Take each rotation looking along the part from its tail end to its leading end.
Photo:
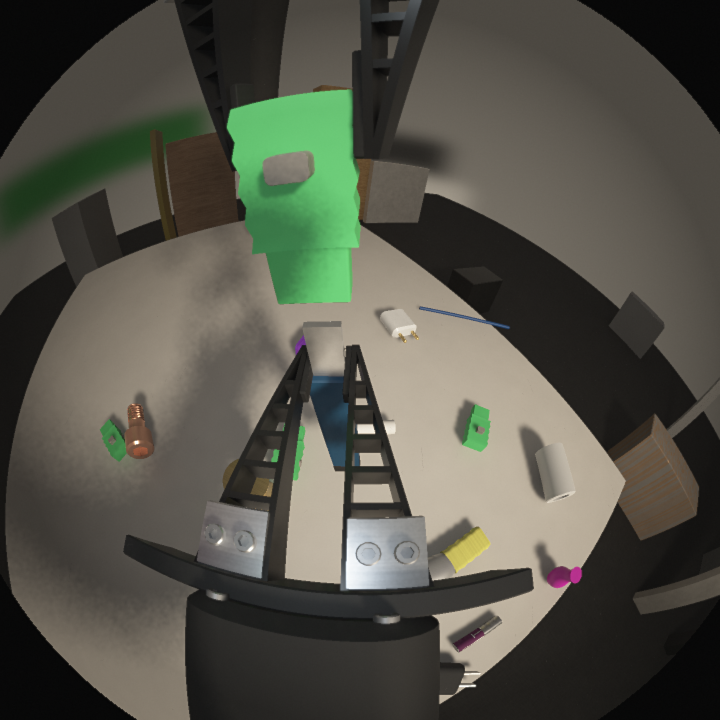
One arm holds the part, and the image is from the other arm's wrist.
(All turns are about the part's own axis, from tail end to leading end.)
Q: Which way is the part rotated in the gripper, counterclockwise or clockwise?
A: Counterclockwise

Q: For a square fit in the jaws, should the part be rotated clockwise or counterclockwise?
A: Clockwise
